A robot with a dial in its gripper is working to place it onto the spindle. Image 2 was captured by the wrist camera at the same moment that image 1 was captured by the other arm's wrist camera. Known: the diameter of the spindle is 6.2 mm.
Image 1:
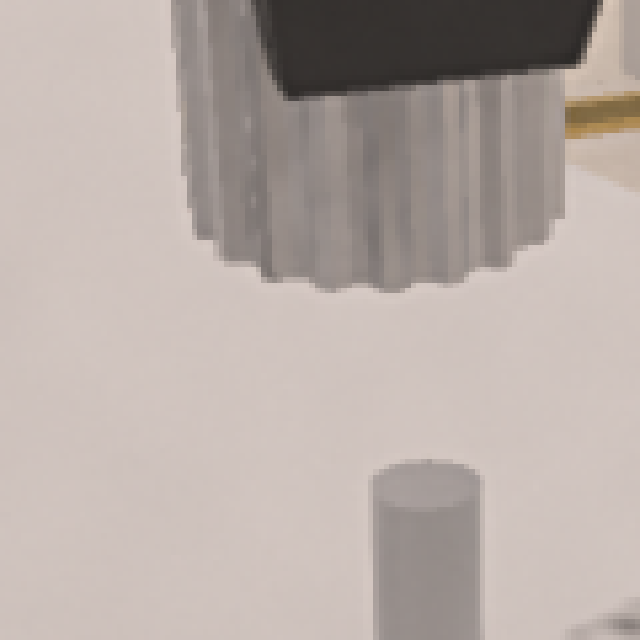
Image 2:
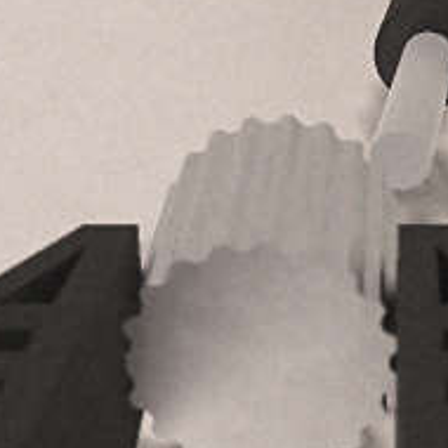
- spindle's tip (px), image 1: (426, 483)
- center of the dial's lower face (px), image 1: (379, 203)
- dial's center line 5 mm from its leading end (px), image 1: (375, 121)
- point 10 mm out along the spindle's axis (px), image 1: (422, 314)
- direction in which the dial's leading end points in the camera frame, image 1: [-0.03, 0.86, 0.51]
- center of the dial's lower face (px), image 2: (282, 220)
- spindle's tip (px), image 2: (399, 160)
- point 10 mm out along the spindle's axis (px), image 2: (386, 206)
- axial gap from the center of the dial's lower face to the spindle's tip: 13.2 mm
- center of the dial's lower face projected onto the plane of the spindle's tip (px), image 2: (309, 158)
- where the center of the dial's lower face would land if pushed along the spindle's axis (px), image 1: (384, 420)
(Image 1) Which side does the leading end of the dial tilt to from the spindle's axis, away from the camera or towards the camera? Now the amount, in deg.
away, 7°
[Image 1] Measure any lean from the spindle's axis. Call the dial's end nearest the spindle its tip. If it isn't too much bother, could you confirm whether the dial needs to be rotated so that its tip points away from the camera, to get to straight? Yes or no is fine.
No
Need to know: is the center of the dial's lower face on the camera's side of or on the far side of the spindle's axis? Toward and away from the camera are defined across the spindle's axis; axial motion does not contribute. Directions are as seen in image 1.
far side
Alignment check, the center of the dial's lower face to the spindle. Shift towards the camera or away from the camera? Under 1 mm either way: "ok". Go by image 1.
towards
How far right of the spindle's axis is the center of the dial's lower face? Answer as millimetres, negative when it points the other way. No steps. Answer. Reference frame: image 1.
-2.2
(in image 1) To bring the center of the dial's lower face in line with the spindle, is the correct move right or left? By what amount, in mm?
right, 2.2 mm
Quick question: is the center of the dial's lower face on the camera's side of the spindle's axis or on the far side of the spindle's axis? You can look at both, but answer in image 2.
far side
